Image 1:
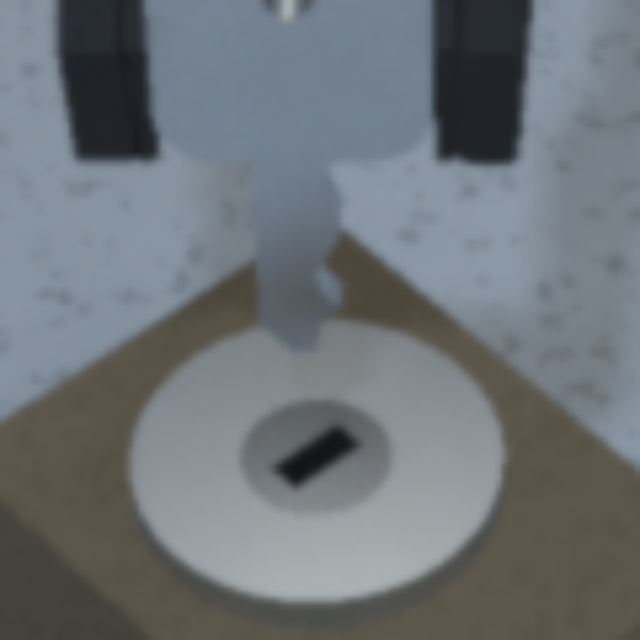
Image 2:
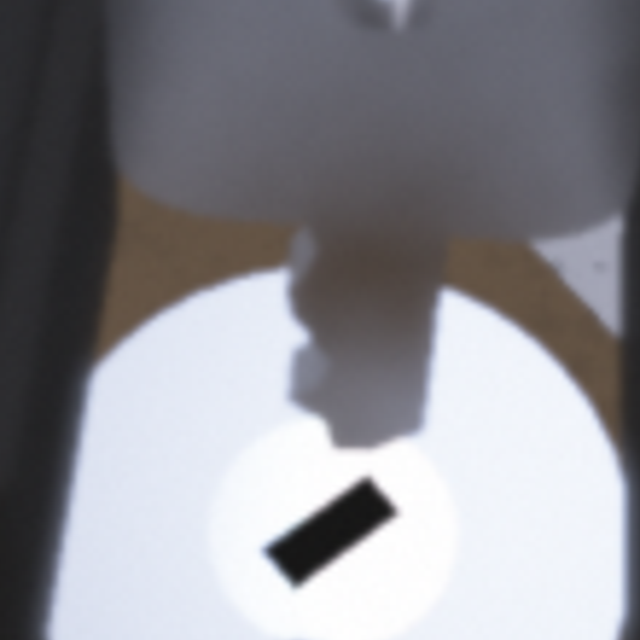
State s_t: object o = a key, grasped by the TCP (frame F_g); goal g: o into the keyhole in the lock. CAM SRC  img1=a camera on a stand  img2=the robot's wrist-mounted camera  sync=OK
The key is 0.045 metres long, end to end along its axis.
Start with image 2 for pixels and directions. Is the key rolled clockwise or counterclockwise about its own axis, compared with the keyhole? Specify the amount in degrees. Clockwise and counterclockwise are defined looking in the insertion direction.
42° clockwise
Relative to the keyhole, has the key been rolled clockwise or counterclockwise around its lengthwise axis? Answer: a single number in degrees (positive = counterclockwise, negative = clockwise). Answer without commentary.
-42
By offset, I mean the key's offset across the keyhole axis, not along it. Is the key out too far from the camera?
No
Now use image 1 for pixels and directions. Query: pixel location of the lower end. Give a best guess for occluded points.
[304, 338]
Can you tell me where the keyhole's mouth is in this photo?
[316, 456]
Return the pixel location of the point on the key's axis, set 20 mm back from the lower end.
[296, 169]
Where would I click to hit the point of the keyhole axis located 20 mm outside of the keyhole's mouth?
[309, 296]
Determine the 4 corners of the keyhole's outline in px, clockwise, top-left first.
[269, 468], [337, 423], [362, 445], [295, 490]
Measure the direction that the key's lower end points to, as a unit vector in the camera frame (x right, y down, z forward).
[0.04, 0.63, 0.78]
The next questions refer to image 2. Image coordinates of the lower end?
[352, 428]
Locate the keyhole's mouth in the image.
[331, 531]
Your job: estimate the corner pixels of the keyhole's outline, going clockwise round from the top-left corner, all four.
[255, 549], [368, 468], [407, 514], [294, 596]
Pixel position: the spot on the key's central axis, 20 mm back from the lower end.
[369, 225]
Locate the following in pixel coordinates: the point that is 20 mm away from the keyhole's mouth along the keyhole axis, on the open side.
[345, 356]
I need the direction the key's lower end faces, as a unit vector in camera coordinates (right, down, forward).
[-0.05, 0.59, 0.81]
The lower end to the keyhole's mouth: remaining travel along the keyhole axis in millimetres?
14 mm
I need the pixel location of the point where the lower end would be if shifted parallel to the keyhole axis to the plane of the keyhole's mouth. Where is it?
[342, 546]
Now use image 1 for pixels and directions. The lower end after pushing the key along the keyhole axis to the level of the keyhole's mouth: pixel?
[309, 449]
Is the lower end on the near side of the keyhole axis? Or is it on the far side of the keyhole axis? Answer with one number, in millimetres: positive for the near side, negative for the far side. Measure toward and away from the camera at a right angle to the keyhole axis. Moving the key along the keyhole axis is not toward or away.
-1
